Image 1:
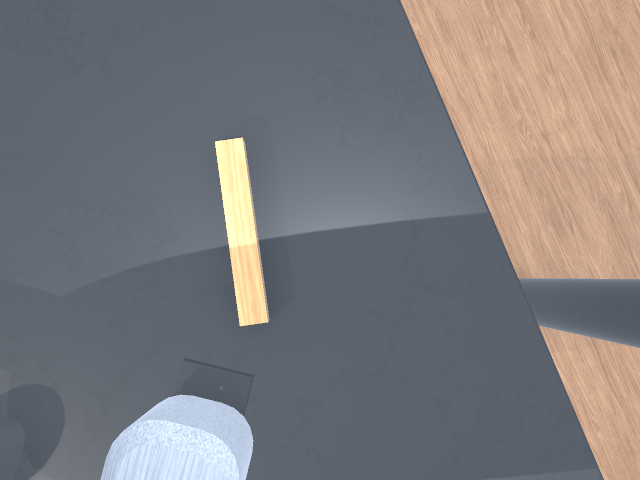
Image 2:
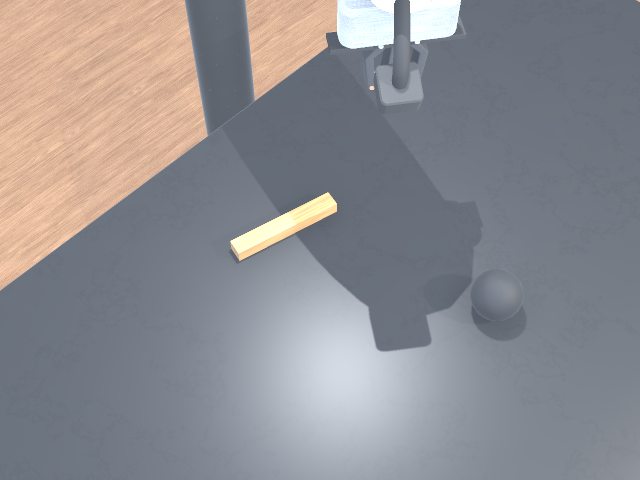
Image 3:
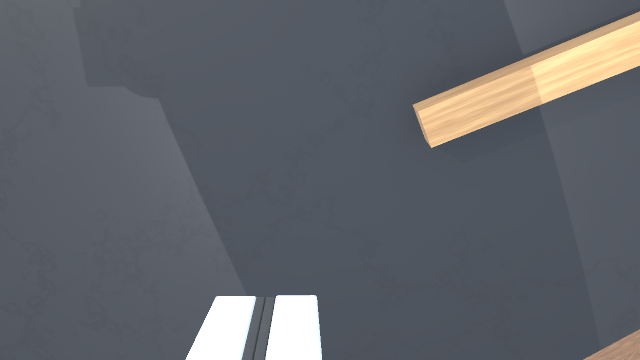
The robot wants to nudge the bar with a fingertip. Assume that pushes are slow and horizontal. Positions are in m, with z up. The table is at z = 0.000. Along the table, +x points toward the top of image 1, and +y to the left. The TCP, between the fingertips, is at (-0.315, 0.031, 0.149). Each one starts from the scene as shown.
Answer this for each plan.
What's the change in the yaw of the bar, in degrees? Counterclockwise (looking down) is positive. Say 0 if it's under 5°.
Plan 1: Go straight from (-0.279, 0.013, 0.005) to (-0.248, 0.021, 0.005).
0
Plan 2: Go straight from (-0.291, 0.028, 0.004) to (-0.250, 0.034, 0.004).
0
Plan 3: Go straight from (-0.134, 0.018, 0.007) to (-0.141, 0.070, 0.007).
32
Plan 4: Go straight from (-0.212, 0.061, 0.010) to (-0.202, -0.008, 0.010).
49
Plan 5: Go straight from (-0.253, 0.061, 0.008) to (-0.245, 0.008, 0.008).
28
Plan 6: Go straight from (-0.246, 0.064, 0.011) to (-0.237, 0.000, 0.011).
35
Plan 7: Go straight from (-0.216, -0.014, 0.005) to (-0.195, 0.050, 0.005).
-22
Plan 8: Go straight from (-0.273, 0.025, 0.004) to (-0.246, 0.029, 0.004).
0
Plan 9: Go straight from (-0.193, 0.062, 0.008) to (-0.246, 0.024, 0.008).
15
